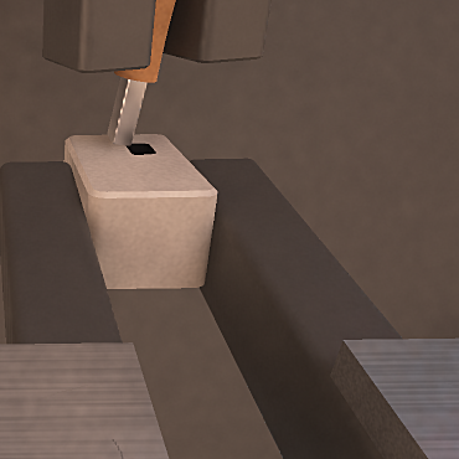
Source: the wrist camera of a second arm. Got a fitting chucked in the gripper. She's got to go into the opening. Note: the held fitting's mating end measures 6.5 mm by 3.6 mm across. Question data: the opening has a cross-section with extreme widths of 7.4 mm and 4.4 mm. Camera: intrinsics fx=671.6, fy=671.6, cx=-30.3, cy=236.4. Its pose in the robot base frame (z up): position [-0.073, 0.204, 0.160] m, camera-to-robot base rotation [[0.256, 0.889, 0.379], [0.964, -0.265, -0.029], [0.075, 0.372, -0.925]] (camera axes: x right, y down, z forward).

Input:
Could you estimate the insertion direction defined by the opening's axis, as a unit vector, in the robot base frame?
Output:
[0.97, -0.24, -0.04]
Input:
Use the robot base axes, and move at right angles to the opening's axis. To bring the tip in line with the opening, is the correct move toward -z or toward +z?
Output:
+z
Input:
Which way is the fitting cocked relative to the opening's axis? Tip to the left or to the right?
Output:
Left
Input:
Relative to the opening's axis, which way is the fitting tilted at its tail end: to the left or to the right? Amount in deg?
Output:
9° right
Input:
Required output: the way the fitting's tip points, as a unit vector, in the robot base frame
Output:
[0.92, -0.39, -0.06]
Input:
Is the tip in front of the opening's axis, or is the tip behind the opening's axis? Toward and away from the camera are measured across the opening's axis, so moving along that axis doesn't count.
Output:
Behind
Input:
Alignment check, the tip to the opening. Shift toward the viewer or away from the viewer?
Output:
Toward
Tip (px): (119, 140)
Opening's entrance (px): (140, 148)
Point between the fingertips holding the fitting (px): (150, 58)
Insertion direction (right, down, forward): [0.02, 0.91, 0.41]
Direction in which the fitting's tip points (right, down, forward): [-0.15, 0.90, 0.41]
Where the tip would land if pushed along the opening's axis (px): (118, 144)
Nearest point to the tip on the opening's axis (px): (140, 145)
